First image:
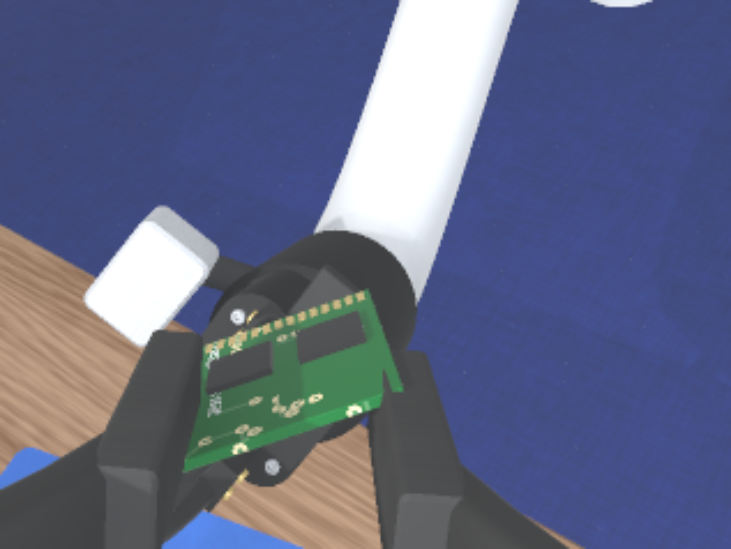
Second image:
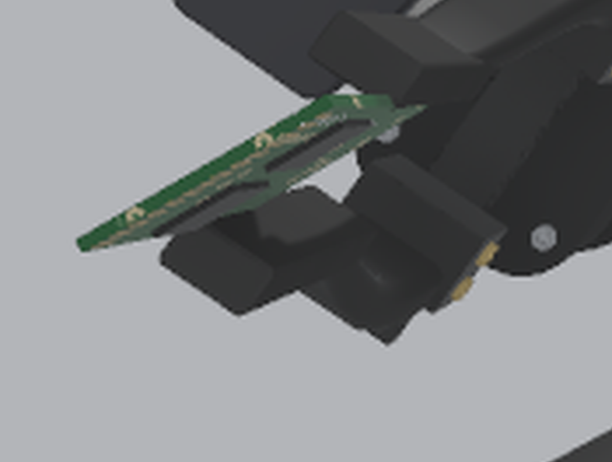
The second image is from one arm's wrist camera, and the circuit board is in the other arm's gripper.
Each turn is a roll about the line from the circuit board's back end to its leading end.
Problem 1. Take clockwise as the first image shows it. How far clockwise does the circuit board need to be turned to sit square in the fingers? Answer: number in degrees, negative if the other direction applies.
24

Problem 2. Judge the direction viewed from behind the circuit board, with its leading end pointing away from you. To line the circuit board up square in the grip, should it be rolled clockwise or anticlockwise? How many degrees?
24° clockwise

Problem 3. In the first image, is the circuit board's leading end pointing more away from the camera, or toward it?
away
